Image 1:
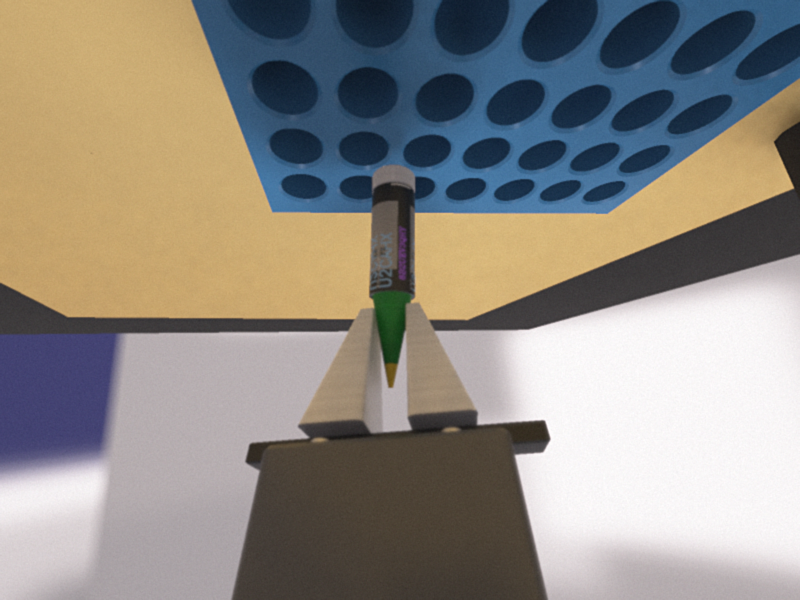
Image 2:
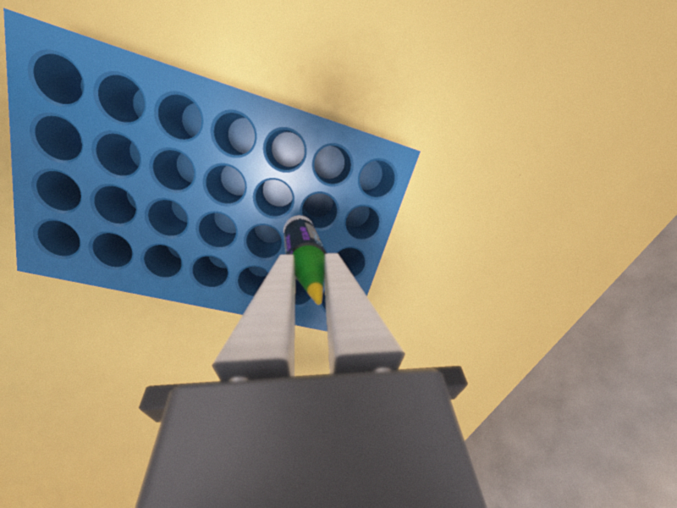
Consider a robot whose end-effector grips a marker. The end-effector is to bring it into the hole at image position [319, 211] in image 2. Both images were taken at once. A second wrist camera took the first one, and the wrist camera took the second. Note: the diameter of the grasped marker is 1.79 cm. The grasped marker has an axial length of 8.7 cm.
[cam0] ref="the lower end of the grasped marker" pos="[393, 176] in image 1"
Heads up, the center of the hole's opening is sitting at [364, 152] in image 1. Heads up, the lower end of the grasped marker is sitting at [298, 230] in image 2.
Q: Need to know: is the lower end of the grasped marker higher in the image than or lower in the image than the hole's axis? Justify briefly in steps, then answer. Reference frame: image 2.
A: Leading end at [298, 230], hole at [319, 211]
Gap along the axis ≈ 19.8 mm
Pushed straight in, it lands at [299, 222]
Its miss has a component of 9.9 px down in the image
Scale that way ≈ 1.5 px/mm
Offset = 9.9 / 1.5 = 6.6 mm
Answer: Lower
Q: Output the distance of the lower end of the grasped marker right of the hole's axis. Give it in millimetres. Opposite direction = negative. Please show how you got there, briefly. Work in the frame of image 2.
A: Leading end at [298, 230], hole at [319, 211]
Gap along the axis ≈ 19.8 mm
Pushed straight in, it lands at [299, 222]
Its miss has a component of 20.5 px left
Scale that way ≈ 1.54 px/mm
Offset = 20.5 / 1.54 = 13.3 mm
Answer: -13.3
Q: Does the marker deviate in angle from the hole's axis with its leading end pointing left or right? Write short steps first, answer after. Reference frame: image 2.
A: Leading end at [298, 230]
50 mm back along its center line: [307, 260]
If it were straight, that would be at [296, 261]
The difference has a component of 11.1 px right
At about 2.33 px/mm, that's 11.1 / 2.33 = 4.8 mm
Its tail end leans asin(4.8 / 50) = 6° that way, so its leading end points left
Answer: Left
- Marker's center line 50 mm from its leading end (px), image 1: [392, 289]
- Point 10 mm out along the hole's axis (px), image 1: [365, 170]
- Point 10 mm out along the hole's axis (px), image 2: [320, 215]
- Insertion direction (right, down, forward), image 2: [-0.10, -0.35, 0.93]
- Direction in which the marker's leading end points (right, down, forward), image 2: [-0.20, -0.34, 0.92]
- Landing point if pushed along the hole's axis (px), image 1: [390, 137]
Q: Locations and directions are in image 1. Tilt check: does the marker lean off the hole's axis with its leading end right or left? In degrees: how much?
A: Right, 5°
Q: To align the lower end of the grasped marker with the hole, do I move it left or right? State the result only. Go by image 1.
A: Left
